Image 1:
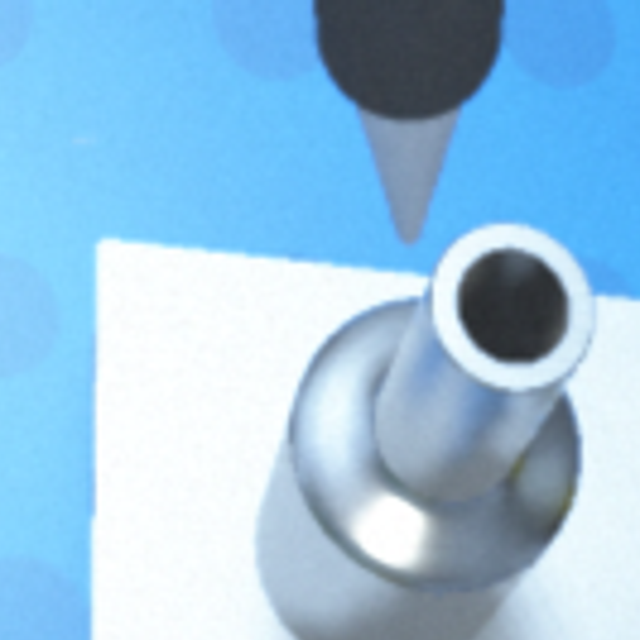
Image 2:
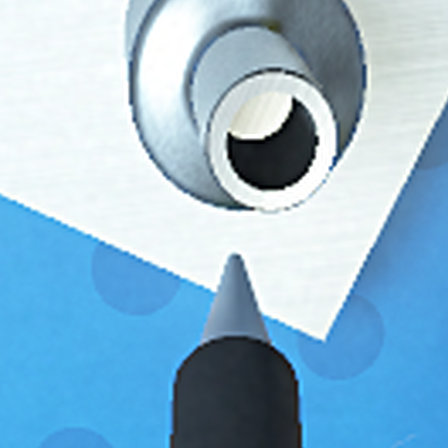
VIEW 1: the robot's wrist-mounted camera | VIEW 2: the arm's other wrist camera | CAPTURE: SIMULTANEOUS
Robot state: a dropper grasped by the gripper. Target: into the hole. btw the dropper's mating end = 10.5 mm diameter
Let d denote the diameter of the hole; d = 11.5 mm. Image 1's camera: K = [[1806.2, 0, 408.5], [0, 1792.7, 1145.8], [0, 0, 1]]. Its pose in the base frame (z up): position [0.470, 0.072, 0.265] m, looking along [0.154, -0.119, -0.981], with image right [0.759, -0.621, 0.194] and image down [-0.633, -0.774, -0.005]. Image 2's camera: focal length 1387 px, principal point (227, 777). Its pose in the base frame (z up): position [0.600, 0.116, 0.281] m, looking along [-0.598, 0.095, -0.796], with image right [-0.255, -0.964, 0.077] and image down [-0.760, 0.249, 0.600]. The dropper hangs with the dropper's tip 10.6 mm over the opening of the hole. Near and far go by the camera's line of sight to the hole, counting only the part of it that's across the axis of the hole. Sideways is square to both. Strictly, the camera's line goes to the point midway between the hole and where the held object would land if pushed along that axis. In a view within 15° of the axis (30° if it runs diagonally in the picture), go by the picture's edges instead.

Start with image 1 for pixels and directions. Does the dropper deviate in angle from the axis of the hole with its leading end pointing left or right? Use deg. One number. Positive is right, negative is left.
10.1
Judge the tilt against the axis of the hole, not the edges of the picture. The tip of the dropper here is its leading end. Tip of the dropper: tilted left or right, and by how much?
Right by 10.1°
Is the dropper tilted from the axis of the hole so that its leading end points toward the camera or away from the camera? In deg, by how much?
5.0° away
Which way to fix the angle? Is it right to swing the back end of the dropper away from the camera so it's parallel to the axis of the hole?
yes
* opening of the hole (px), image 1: (513, 306)
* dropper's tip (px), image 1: (409, 233)
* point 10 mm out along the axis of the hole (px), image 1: (541, 255)
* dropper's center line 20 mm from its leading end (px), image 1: (409, 103)
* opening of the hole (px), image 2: (272, 143)
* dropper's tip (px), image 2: (234, 261)
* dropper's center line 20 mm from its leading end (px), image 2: (235, 347)
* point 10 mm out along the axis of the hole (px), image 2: (281, 163)
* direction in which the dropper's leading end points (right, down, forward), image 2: [0.00, -0.74, 0.68]
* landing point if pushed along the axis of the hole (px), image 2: (228, 236)
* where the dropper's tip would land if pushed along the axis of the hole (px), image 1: (387, 290)
